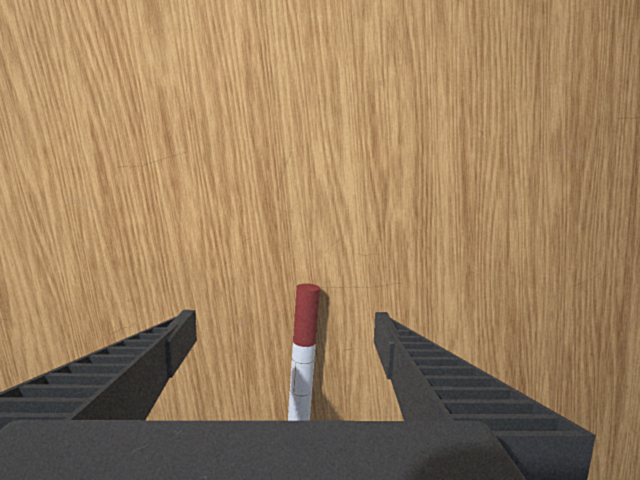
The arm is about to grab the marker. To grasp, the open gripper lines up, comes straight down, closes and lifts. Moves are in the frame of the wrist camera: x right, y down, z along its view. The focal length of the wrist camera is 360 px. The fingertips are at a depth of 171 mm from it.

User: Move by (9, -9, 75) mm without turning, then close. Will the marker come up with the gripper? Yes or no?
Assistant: Yes
